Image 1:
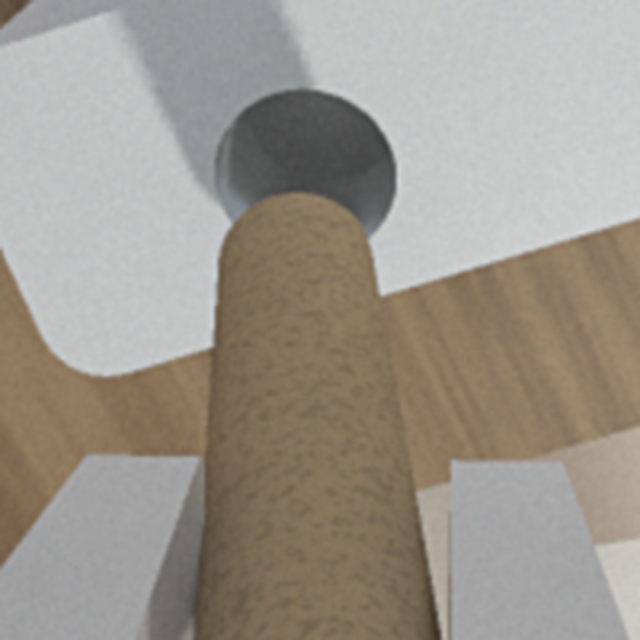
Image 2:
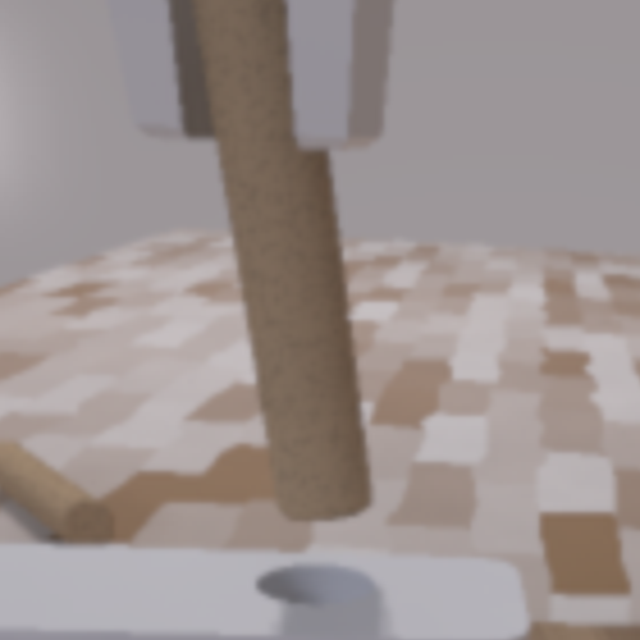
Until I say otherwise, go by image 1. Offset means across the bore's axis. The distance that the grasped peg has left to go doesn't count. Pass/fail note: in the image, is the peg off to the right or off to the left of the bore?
Off to the right

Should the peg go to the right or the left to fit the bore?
It should go to the left.

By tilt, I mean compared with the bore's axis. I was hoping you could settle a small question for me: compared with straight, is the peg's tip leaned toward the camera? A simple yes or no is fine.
No

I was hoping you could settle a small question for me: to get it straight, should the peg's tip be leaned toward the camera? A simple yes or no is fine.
Yes

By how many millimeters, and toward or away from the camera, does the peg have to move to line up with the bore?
5 mm toward the camera.

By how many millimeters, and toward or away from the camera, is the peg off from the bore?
5 mm away from the camera.

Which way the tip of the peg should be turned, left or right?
It should be turned to the right.
